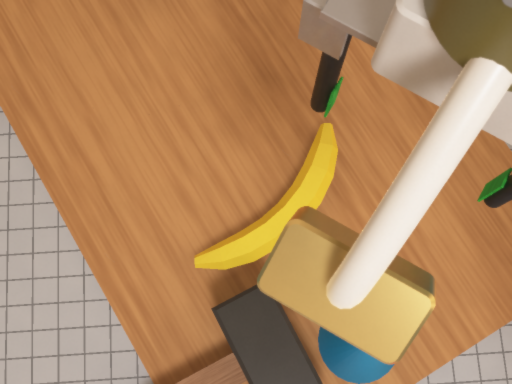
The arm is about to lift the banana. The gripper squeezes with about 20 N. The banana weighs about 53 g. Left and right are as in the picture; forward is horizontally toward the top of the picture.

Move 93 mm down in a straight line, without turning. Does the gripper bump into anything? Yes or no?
No
